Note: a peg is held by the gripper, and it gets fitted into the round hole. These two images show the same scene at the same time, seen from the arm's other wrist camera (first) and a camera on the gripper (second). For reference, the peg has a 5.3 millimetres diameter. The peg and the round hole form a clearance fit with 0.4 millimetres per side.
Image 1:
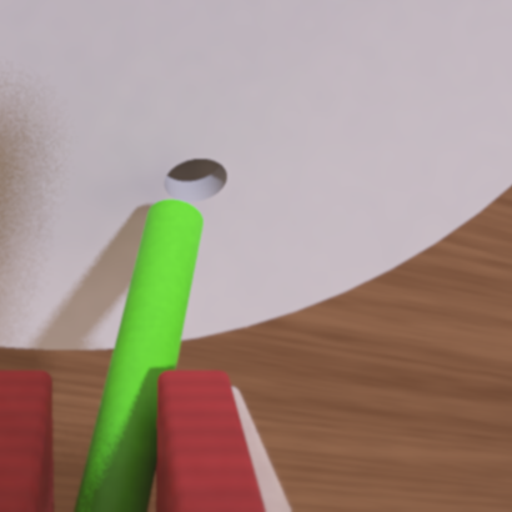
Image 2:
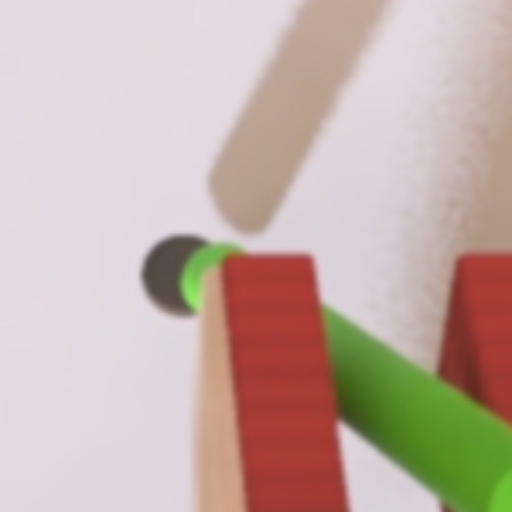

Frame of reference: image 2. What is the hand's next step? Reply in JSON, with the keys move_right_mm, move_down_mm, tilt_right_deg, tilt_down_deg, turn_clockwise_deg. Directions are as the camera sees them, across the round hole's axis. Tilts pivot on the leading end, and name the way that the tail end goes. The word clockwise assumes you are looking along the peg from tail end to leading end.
{"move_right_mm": -2.5, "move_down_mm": 0.6, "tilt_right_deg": -17, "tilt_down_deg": -2, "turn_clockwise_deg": 0}
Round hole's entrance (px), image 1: [195, 180]
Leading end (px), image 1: [175, 219]
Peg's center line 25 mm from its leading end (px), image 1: [123, 454]
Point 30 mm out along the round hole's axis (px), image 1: [256, 467]
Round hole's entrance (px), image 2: [184, 275]
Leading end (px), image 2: [220, 279]
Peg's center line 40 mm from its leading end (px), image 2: [443, 440]
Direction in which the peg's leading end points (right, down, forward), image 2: [-0.21, -0.17, 0.96]
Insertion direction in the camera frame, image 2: [0.10, -0.15, 0.98]
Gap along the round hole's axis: 4.2 mm
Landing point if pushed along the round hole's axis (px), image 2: [220, 268]
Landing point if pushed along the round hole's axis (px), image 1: [169, 186]
